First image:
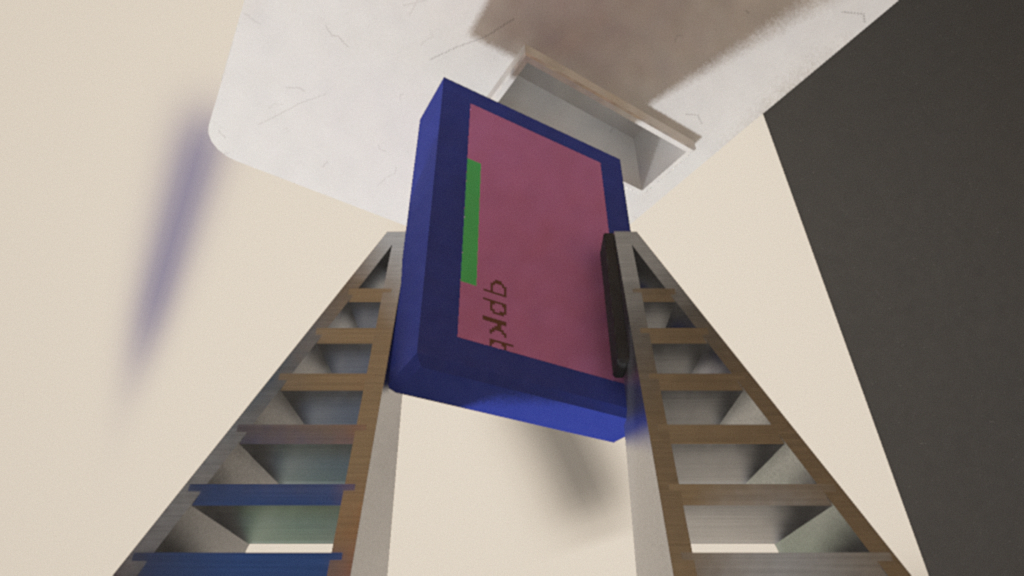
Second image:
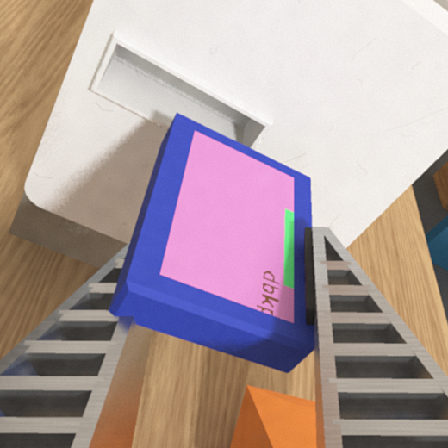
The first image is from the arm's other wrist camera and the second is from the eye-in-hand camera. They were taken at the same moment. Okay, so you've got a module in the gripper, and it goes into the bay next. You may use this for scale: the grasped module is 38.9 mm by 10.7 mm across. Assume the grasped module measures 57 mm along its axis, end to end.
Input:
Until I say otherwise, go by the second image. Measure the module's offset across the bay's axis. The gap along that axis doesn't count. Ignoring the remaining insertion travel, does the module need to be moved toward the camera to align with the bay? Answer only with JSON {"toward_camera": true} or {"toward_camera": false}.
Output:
{"toward_camera": true}
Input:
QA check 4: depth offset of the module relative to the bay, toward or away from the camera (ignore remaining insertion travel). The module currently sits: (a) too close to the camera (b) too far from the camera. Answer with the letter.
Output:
b
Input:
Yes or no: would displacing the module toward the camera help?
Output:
Yes
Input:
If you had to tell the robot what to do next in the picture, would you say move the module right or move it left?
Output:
I'd say move it left.
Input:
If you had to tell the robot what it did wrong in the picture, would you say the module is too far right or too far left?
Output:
I'd say it's too far right.
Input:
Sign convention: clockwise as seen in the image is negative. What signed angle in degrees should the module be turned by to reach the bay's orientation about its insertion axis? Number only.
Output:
-2
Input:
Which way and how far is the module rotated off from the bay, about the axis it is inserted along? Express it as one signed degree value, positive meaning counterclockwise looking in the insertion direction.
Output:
+2°
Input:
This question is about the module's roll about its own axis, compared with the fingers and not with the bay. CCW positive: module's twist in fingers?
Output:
-30°
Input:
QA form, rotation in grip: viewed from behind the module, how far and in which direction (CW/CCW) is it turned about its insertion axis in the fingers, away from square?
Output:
30° CW
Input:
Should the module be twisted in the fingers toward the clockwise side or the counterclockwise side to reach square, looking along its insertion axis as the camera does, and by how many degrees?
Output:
the counterclockwise side, 30 degrees
